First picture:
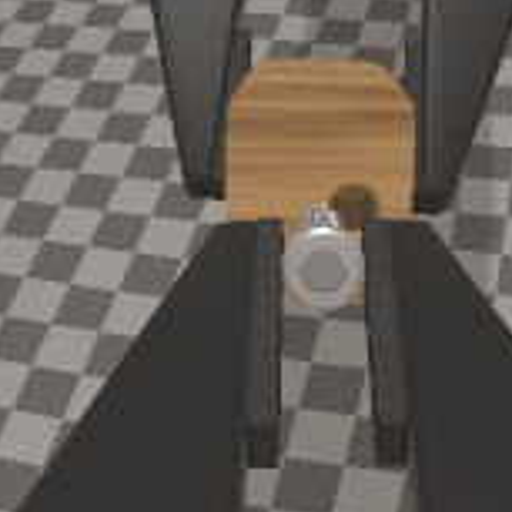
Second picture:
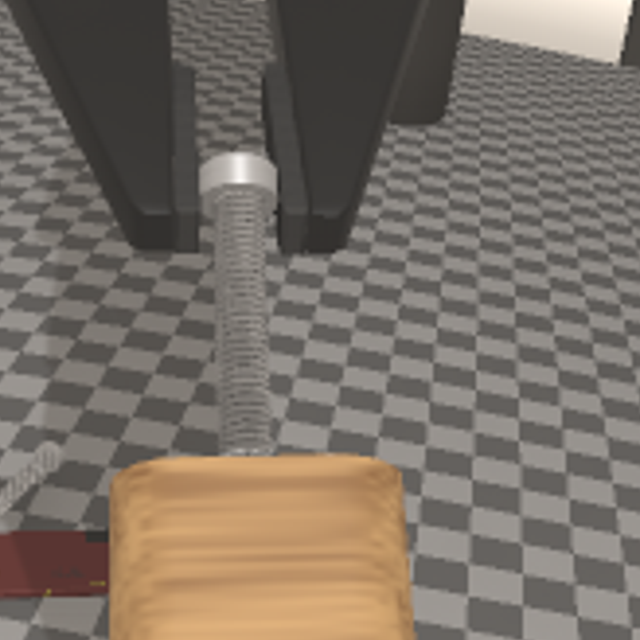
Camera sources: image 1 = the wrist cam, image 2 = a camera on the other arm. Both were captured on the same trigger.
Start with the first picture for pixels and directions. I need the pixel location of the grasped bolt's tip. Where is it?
(321, 226)
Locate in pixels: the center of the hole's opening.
(353, 209)
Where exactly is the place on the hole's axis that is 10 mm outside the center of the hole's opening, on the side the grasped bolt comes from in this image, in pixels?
(356, 227)
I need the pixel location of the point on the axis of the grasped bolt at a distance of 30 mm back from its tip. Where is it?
(323, 270)
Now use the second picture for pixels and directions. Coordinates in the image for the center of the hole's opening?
(201, 537)
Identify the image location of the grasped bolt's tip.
(245, 462)
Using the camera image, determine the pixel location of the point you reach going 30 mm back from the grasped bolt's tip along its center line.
(237, 172)
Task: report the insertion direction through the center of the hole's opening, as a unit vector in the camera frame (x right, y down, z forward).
[0.04, 0.94, -0.33]
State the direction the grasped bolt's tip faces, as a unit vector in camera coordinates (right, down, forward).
[0.03, 0.97, -0.24]
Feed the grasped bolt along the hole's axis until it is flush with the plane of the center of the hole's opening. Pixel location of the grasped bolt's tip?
(248, 539)
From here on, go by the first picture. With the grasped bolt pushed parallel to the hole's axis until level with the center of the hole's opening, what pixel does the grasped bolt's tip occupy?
(320, 213)
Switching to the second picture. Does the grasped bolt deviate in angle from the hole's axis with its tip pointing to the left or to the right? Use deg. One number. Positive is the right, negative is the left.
0
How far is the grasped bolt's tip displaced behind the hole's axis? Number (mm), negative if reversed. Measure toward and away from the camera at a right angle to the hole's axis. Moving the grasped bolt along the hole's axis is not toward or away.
1
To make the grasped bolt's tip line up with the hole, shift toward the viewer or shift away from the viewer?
toward
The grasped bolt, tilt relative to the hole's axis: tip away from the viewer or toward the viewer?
away
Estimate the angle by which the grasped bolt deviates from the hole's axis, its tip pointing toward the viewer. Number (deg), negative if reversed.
-5
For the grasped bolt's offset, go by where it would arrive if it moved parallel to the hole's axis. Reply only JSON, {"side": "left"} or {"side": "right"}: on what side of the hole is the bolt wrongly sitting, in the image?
{"side": "right"}
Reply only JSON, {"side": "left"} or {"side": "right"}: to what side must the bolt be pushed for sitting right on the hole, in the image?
{"side": "left"}
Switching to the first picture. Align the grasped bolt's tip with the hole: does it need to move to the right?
yes
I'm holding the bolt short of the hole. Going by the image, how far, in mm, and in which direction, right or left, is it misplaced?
4 mm, left
